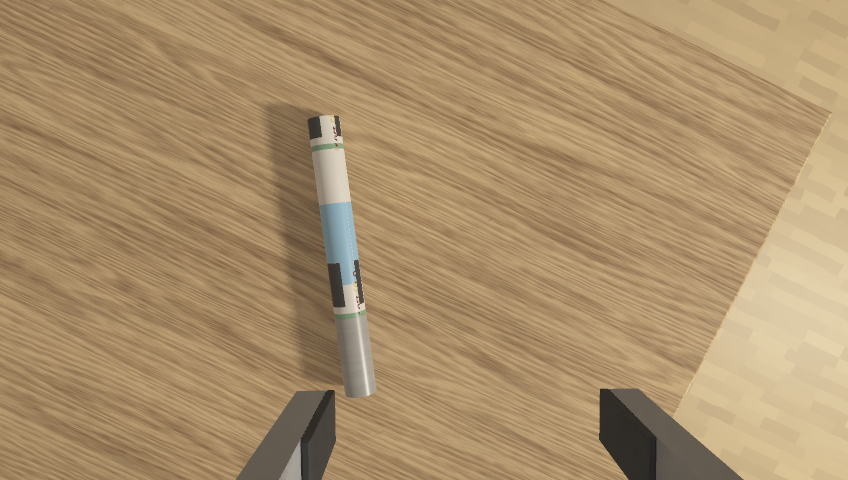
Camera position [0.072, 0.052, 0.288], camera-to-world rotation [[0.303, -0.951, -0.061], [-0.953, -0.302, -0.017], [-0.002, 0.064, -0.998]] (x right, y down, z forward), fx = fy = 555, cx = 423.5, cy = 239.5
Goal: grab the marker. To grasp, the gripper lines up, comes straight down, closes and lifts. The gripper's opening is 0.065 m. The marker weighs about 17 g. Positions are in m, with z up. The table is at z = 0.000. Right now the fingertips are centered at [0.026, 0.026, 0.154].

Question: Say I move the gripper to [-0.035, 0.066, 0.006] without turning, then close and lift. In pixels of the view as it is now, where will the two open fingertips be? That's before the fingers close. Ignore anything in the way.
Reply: [273, 393] and [398, 393]

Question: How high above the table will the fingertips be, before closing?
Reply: 0.006 m

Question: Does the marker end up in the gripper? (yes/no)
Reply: yes
